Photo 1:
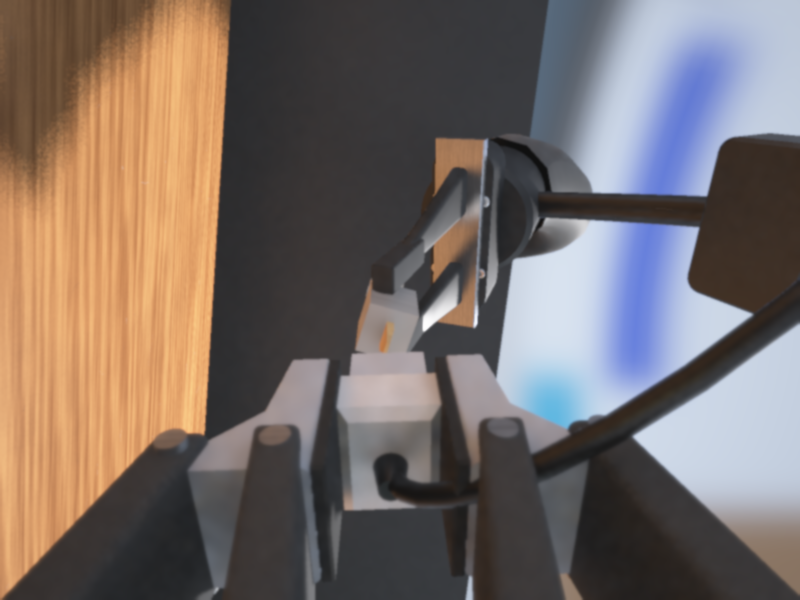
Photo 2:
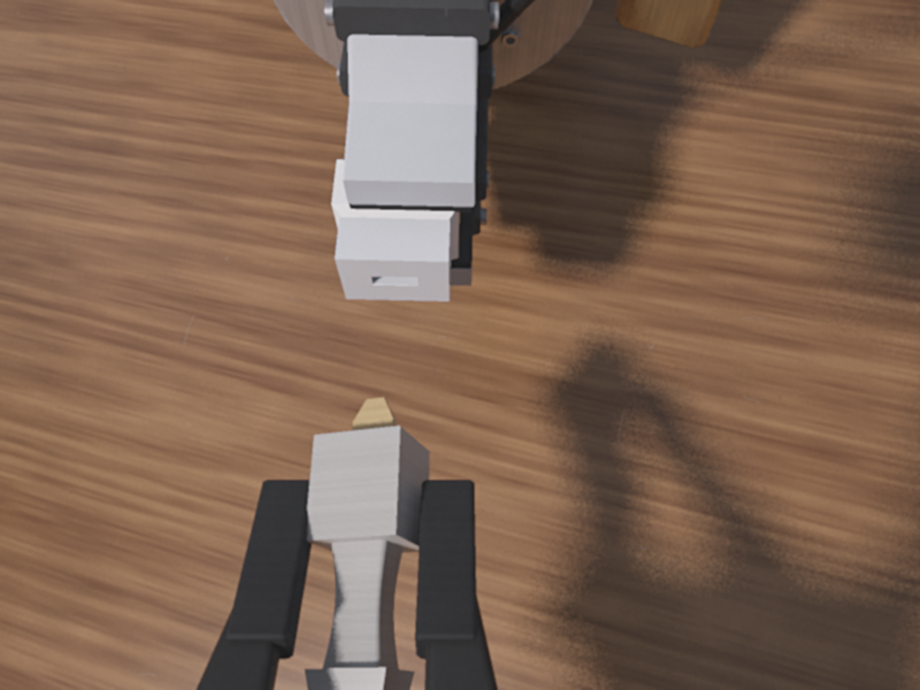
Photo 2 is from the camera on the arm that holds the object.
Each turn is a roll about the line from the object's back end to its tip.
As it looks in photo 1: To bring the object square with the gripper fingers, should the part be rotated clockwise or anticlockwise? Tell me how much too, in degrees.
anticlockwise, 17.9°
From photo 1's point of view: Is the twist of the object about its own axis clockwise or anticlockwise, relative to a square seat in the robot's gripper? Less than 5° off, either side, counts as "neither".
clockwise
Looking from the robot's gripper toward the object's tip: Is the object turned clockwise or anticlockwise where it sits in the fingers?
anticlockwise
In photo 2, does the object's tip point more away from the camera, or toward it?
away
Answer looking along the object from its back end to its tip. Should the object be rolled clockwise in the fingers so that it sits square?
yes
